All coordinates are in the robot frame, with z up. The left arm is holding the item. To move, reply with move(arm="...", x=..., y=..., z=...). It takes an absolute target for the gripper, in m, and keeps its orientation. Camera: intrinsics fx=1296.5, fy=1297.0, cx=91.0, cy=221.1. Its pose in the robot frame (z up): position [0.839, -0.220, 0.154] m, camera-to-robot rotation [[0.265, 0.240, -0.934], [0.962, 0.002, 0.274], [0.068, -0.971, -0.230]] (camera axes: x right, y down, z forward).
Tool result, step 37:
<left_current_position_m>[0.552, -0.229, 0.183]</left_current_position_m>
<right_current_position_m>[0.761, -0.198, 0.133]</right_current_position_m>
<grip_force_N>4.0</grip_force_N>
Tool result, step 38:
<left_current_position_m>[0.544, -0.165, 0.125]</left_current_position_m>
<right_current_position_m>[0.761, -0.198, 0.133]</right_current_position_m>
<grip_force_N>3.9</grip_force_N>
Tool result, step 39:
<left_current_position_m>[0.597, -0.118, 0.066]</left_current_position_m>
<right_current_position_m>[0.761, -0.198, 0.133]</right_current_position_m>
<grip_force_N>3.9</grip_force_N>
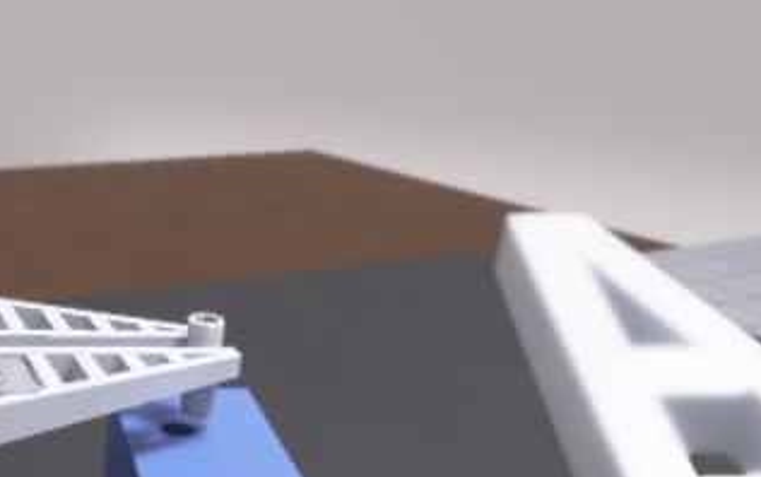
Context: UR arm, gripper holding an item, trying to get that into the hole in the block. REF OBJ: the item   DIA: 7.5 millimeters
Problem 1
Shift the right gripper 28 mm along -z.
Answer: move(arm="right", x=0.761, y=-0.198, z=0.105)
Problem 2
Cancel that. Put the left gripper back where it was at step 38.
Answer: move(arm="left", x=0.544, y=-0.165, z=0.125)
